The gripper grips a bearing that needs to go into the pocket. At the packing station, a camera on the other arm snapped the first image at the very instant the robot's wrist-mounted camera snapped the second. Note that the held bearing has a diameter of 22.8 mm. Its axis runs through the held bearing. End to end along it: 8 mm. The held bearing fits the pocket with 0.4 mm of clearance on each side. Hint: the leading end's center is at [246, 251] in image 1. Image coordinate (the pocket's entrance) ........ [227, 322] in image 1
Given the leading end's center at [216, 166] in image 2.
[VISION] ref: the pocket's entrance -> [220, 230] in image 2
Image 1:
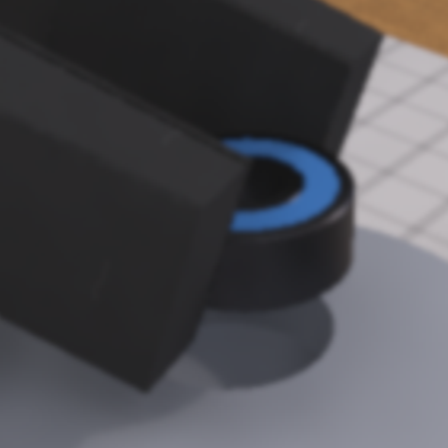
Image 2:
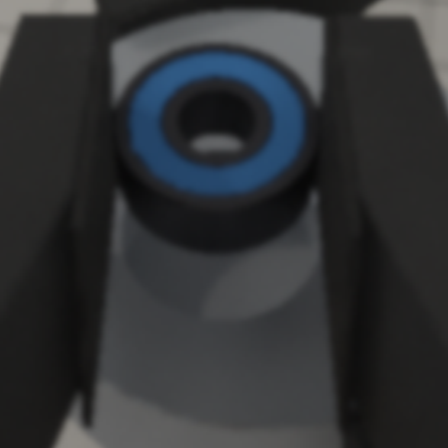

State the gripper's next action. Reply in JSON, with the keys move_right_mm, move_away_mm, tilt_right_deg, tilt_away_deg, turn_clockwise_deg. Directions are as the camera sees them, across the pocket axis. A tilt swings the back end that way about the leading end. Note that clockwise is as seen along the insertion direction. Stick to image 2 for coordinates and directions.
{"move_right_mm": 0.5, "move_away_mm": -1.9, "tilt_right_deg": 0, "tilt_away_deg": 2, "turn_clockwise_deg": 0}
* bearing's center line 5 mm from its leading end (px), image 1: [245, 210]
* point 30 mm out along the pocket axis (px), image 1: [229, 74]
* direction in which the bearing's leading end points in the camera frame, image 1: [0.01, 0.87, 0.49]
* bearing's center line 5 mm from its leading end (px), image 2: [216, 139]
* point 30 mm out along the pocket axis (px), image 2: [222, 58]
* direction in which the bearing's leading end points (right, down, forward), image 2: [0.02, 0.72, 0.70]
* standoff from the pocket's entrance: 9.5 mm
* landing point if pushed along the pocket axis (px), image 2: [216, 216]
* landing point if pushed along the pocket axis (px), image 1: [245, 324]
